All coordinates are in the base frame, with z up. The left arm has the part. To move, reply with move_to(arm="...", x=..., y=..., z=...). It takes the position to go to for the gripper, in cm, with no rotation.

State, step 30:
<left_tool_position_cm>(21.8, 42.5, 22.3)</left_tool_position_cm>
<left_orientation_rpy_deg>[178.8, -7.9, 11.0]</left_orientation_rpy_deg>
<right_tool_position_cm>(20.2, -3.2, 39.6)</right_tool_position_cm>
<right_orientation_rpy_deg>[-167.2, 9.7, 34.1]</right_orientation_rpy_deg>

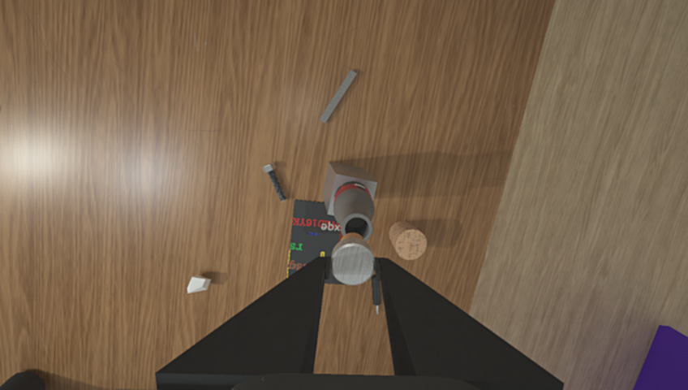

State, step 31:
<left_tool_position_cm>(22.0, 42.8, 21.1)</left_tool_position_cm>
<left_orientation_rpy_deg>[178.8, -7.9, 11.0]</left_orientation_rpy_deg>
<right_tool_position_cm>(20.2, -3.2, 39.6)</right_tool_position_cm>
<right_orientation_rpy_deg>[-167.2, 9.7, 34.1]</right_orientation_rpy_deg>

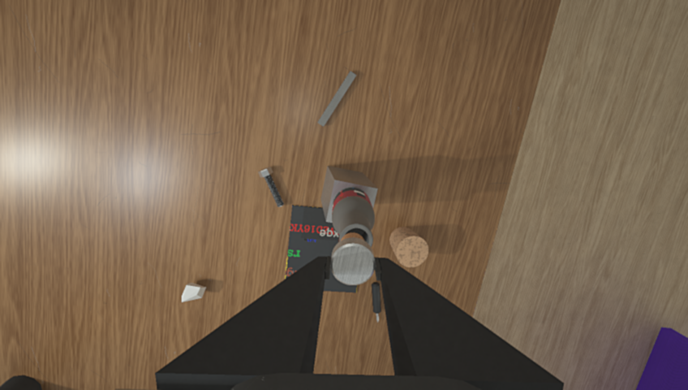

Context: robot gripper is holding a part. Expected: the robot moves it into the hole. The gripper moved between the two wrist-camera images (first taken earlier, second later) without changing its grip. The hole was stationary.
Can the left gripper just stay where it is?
move_to(arm="left", x=22.0, y=42.8, z=21.1)
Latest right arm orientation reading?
[-167.2, 9.7, 34.1]
